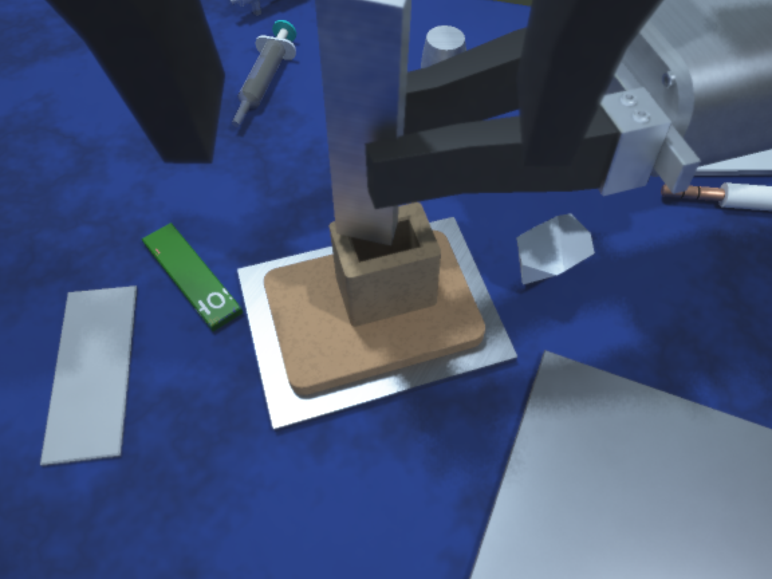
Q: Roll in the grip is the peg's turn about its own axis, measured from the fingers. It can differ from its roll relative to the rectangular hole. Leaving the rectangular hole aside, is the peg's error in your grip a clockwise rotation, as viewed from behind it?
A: Yes
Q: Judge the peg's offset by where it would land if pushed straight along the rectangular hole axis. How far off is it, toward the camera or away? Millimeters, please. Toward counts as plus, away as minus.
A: -3.1 mm
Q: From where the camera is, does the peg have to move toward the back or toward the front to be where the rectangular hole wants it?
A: front
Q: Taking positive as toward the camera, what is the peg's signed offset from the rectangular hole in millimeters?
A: -3.1 mm
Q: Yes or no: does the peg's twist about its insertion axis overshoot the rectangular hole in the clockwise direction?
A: Yes
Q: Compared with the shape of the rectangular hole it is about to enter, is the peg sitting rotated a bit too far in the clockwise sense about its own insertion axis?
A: Yes
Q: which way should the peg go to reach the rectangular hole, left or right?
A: right
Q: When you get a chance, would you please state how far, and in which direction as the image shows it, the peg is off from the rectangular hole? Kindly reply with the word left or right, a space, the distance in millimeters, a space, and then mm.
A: left 6.5 mm
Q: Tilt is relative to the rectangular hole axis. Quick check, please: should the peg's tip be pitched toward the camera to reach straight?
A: Yes
